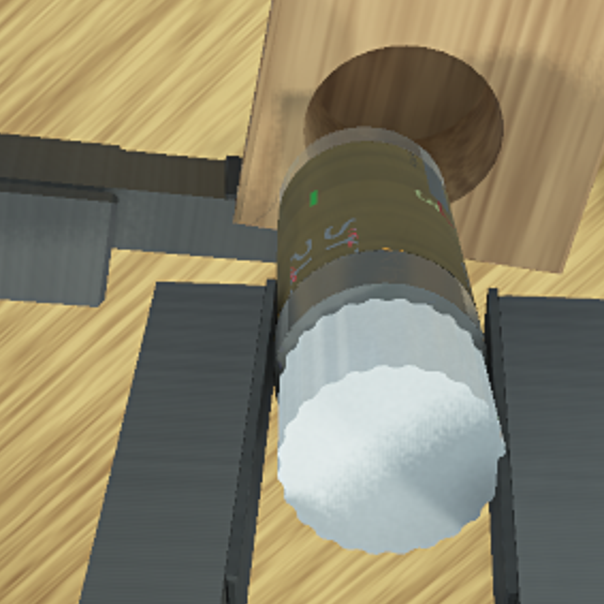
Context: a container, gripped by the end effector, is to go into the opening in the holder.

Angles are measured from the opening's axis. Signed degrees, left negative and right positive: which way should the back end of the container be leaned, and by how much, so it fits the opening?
-3°
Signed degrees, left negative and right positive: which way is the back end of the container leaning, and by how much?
+3°
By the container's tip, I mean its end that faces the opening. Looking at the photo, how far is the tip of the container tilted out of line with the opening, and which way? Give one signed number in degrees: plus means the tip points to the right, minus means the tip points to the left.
-3°
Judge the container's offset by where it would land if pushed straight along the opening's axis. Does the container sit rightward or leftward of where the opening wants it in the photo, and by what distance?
Leftward, 6.5 mm
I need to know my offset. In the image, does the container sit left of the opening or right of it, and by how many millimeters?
Left of it, 6.5 mm
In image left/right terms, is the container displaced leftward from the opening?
Yes
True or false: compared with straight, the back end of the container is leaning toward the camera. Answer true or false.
true
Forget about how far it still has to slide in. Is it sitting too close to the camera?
No
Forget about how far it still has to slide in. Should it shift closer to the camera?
Yes
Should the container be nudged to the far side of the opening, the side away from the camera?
No
